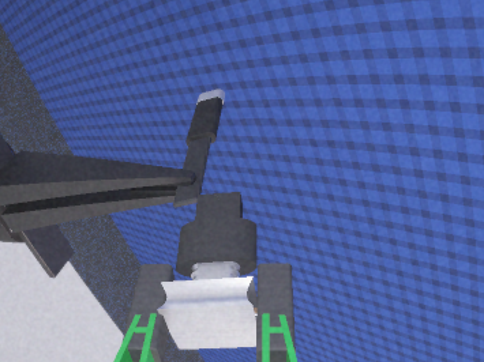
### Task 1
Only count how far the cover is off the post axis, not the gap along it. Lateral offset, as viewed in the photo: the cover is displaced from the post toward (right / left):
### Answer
Right

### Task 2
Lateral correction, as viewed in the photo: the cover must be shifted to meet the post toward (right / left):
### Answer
Left

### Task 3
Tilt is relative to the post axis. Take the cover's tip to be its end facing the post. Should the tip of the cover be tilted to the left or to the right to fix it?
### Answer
The tip should be tilted to the right.

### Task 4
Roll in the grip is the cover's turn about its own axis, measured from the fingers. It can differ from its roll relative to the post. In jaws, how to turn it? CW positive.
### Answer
+4°

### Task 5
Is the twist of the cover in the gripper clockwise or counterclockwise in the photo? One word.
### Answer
counterclockwise

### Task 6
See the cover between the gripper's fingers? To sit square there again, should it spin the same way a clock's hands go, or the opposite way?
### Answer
It should spin the same way as a clock's hands, by 4°.

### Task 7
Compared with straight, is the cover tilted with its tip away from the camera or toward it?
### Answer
It's tilted with its tip toward the camera.

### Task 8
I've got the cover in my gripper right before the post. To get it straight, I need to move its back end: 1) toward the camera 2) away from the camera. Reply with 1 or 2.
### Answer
1

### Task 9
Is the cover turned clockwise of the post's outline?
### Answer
Yes.

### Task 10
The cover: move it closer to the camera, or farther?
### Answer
Farther

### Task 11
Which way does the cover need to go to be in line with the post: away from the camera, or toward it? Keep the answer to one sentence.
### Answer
It needs to go away from the camera.

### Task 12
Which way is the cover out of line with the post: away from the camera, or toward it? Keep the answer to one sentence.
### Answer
It is out of line toward the camera.
